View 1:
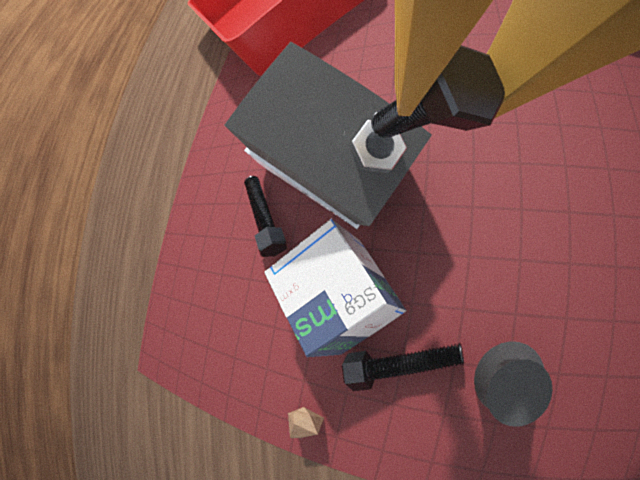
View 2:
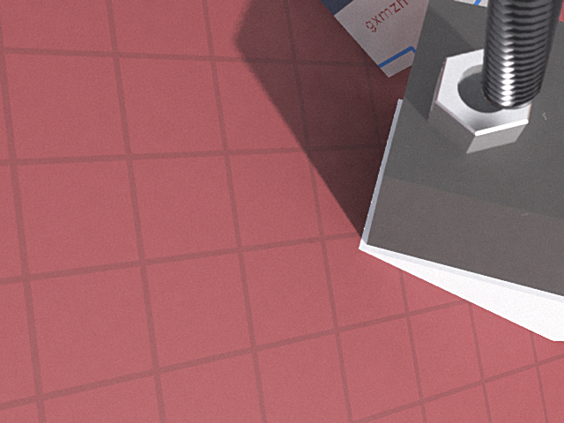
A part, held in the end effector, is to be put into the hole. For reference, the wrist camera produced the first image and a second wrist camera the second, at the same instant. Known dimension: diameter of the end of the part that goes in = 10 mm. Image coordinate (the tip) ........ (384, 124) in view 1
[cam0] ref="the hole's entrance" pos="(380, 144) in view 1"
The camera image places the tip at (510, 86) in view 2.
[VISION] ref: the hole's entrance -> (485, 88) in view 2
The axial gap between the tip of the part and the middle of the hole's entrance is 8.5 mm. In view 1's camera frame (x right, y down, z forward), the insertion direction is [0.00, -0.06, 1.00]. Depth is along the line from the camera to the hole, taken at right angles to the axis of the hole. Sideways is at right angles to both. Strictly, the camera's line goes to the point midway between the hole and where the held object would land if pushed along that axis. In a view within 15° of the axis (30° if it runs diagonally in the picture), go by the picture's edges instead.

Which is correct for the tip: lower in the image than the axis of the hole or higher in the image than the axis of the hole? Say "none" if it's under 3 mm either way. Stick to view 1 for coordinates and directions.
higher
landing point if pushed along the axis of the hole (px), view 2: (497, 110)

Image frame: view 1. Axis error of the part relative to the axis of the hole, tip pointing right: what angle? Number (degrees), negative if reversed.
-10

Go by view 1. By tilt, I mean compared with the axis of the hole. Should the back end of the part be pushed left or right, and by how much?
Left, 10°
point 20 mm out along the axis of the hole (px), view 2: (518, 20)
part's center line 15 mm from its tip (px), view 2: (519, 30)
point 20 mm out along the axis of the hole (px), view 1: (391, 129)
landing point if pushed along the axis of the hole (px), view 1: (380, 130)

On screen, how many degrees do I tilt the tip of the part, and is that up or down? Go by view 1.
6°, down

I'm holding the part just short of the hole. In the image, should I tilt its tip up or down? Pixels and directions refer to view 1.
Down
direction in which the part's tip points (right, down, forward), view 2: [0.25, 0.37, 0.90]
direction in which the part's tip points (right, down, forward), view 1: [-0.16, -0.16, 0.97]
